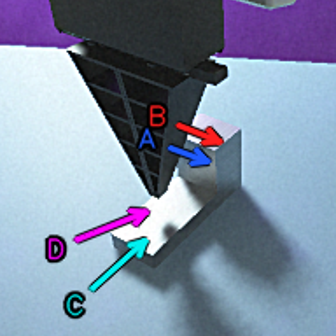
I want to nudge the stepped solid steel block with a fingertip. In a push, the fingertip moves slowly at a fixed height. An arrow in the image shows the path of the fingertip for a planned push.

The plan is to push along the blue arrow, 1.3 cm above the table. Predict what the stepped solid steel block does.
It slides, and turns clockwise by about 25° (seen from above).
